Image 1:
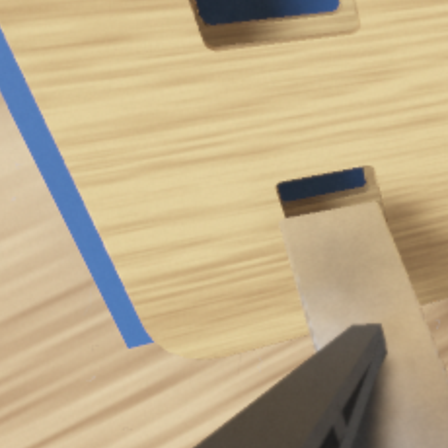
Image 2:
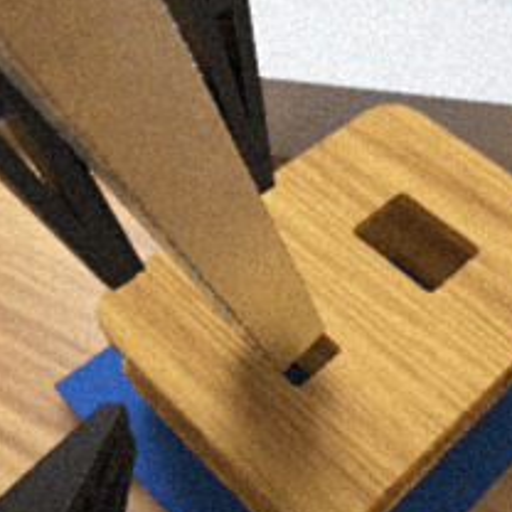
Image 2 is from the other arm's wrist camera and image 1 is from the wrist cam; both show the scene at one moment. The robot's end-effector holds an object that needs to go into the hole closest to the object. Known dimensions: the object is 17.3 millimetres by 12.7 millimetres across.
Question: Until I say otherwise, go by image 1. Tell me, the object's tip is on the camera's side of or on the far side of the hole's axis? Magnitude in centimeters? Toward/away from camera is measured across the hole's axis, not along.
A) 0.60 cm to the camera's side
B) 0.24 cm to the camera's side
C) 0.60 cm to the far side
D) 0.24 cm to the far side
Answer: D

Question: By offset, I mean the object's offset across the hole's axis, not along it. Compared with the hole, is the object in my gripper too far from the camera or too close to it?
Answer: It's too far from the camera.

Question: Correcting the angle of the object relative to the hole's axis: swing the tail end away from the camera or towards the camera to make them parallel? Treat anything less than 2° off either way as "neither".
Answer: towards

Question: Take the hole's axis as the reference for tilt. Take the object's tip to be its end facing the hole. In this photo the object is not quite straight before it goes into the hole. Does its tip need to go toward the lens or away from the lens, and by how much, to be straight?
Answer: Away from the lens, 16°

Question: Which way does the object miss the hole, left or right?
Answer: left

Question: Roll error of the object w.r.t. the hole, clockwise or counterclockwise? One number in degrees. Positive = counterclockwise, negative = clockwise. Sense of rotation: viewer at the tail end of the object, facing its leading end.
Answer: -1
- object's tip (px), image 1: (335, 235)
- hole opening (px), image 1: (334, 206)
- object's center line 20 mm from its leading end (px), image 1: (359, 307)
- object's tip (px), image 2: (275, 323)
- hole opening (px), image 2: (290, 342)
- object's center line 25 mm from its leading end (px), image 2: (235, 267)
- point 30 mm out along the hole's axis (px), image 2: (287, 250)
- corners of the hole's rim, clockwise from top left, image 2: (237, 334), (284, 298), (343, 349), (297, 389)
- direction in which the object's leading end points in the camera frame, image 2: [0.14, 0.29, 0.95]
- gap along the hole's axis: 0.82 cm
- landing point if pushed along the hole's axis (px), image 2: (276, 344)
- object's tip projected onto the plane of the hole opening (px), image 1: (329, 219)
